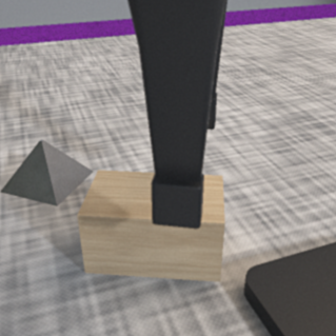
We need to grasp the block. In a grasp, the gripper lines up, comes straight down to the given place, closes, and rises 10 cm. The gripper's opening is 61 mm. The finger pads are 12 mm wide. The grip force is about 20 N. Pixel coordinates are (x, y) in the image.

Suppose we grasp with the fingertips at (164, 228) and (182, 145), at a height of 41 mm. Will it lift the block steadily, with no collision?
No
